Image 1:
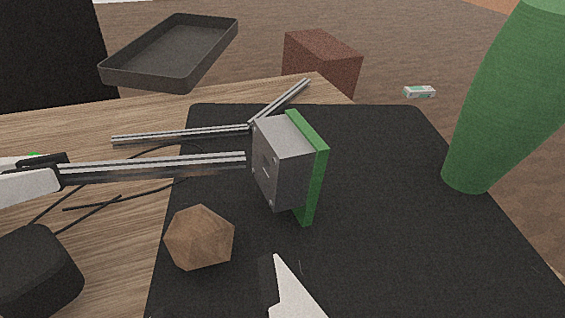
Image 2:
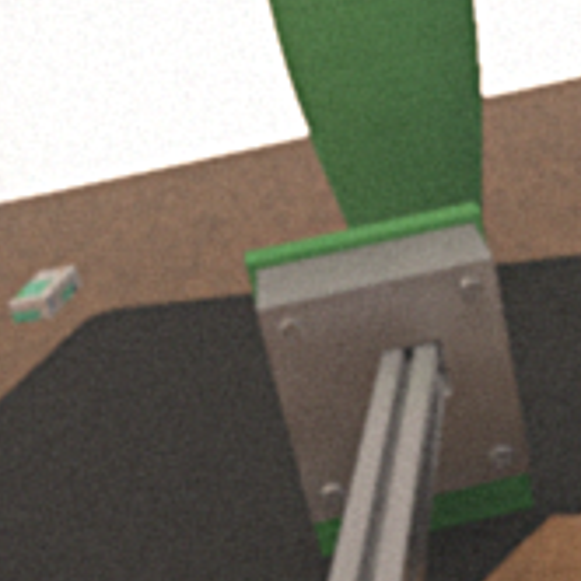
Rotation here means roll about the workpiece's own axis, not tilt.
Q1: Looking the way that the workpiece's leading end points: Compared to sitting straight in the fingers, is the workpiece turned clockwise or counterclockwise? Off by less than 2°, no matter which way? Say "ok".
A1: clockwise
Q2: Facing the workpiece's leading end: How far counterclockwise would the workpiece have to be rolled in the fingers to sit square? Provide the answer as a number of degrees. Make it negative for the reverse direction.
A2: -19
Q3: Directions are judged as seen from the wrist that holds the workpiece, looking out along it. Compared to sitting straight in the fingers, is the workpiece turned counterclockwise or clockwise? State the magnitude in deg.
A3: clockwise, 19°
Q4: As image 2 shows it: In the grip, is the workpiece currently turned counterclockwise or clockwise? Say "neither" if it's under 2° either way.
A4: clockwise
